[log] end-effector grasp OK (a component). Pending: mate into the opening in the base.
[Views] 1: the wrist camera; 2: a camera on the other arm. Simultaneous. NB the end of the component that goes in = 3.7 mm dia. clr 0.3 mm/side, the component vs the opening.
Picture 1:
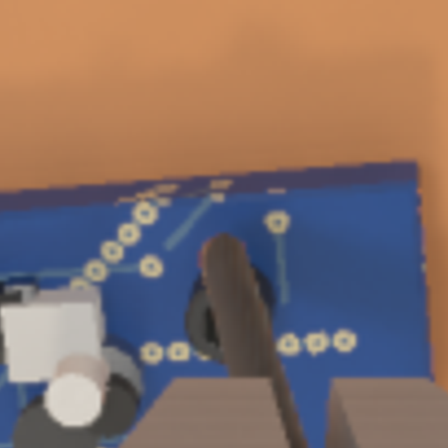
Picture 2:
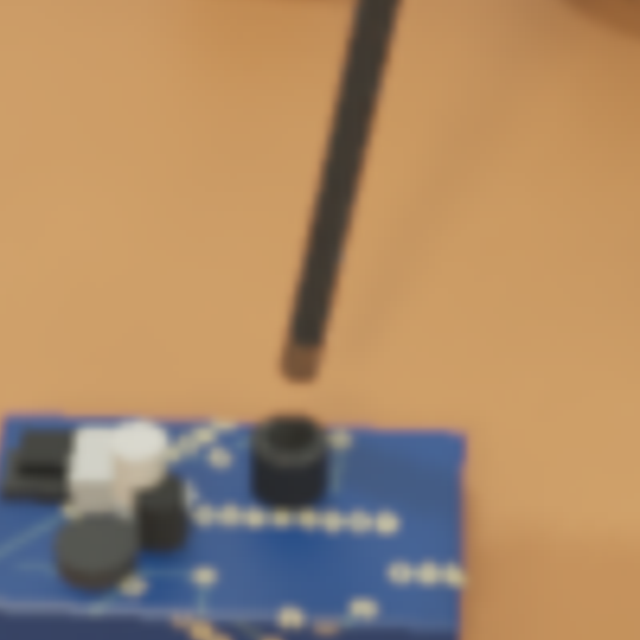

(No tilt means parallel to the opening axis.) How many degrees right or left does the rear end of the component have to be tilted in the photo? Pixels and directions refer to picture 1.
8° left.

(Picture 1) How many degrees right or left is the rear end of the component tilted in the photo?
8° right.

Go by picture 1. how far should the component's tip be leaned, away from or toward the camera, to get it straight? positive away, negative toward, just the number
-6°

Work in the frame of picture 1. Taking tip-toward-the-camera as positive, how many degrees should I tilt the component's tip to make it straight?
6 degrees

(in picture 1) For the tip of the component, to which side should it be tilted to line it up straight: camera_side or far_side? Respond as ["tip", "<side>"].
["tip", "camera_side"]

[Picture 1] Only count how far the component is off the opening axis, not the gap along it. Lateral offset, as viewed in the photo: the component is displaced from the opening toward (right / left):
Left

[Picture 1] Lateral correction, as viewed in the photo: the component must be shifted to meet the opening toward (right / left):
Right

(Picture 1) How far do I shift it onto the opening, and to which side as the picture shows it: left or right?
1.6 mm to the right

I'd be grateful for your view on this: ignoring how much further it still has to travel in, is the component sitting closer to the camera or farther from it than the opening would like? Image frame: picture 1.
closer

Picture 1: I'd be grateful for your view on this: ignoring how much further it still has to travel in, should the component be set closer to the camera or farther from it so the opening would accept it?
farther
